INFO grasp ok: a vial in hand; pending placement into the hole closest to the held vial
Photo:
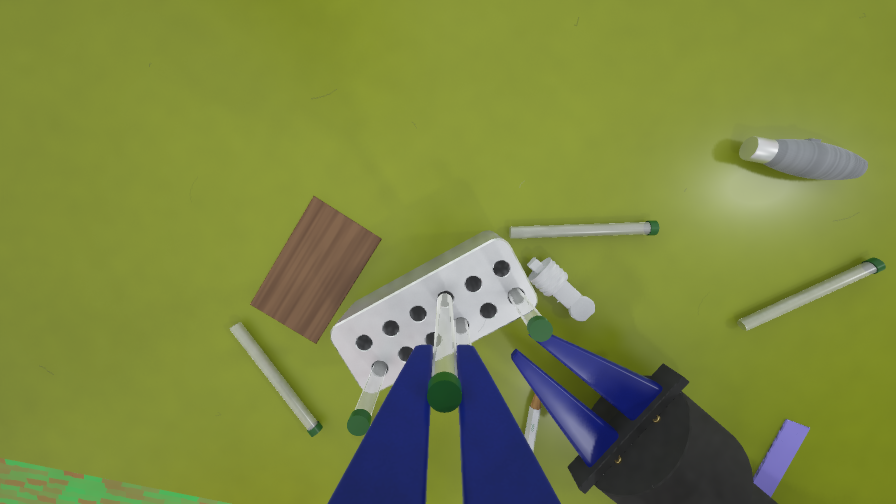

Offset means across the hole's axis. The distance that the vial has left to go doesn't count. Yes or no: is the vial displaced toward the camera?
Yes
